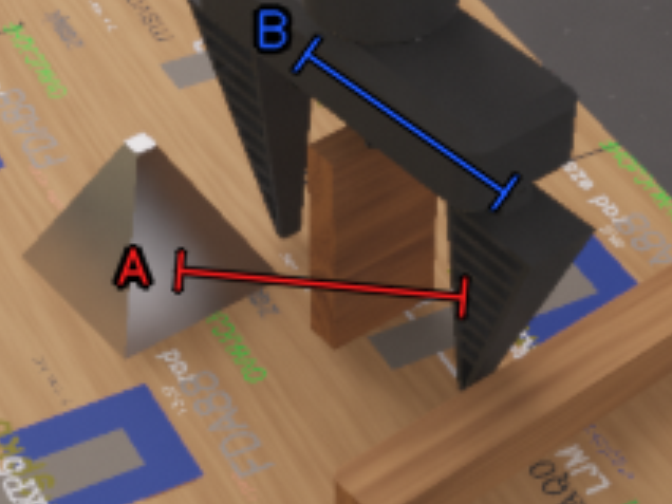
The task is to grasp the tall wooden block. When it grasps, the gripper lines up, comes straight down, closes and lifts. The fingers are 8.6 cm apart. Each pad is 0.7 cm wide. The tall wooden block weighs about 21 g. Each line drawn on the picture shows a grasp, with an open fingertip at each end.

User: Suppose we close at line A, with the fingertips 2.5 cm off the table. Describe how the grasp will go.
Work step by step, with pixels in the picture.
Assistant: Open fingertips: (179, 270) and (463, 297)
Way in: clear.
The fingers overlap it by 4.9 cm from their tips.
They only catch its edge, so the first finger pushes it aside.
Answer: A finger catches its edge, and pushes it aside.
